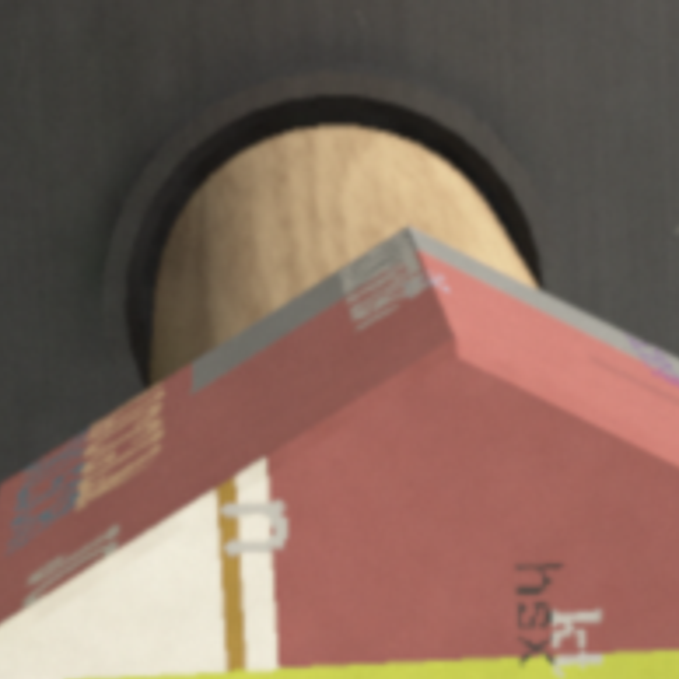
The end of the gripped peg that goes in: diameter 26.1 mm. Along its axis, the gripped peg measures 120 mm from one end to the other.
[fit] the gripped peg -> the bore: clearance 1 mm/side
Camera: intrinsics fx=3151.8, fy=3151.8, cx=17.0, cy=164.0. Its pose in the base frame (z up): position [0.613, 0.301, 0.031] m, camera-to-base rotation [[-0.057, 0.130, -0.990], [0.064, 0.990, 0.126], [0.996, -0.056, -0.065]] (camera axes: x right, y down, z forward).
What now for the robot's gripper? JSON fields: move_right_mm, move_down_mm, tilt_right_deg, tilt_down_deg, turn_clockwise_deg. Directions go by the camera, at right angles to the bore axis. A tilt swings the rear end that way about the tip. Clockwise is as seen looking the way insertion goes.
{"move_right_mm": -0.1, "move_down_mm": -0.2, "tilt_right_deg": 0, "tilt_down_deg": 0, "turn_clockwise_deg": 0}
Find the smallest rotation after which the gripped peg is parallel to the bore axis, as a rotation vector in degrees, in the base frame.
[0, 0, 0]
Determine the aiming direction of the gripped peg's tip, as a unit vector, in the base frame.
[-1.00, -0.01, 0.00]
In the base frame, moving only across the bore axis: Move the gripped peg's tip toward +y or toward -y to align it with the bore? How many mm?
-y, 0.2 mm
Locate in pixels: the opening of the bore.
(333, 302)
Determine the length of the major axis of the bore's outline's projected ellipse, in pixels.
386 px
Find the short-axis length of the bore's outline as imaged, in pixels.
376 px
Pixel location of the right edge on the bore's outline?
(527, 303)
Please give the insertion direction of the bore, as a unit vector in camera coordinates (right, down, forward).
[0.06, -0.13, 0.99]
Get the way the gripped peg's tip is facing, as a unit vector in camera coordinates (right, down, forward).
[0.06, -0.14, 0.99]
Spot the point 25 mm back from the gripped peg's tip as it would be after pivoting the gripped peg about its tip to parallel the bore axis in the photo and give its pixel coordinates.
(352, 372)
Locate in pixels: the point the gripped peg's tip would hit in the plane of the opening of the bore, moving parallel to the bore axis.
(335, 304)
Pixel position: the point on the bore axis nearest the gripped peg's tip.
(333, 302)
